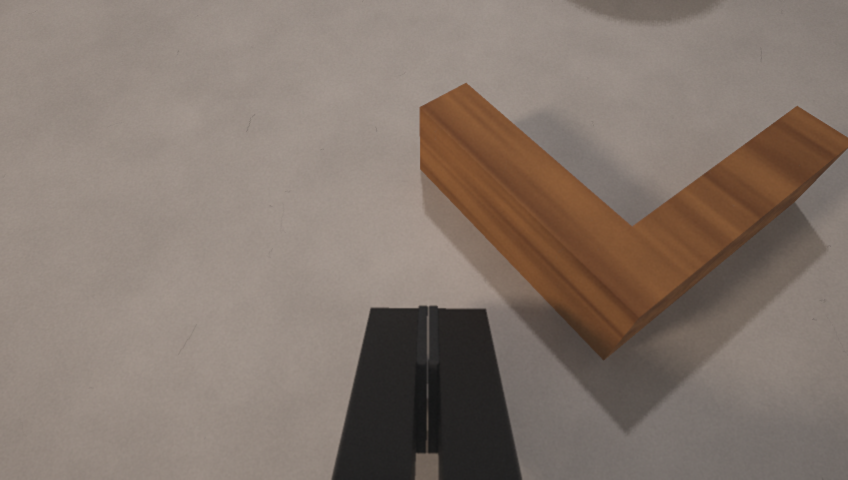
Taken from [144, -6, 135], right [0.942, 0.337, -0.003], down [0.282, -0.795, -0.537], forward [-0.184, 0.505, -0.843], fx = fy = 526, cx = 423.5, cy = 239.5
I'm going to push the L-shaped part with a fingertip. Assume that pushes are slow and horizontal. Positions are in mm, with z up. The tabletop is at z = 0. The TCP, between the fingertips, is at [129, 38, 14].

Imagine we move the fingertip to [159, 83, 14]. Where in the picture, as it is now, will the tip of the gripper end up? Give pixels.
[585, 232]

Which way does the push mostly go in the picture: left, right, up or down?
right

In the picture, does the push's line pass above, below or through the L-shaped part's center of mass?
Through it

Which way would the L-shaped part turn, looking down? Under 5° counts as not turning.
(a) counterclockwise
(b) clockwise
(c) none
c

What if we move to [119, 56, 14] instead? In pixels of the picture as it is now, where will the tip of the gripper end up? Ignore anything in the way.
[413, 272]

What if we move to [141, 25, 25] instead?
[460, 402]

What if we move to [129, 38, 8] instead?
[427, 354]
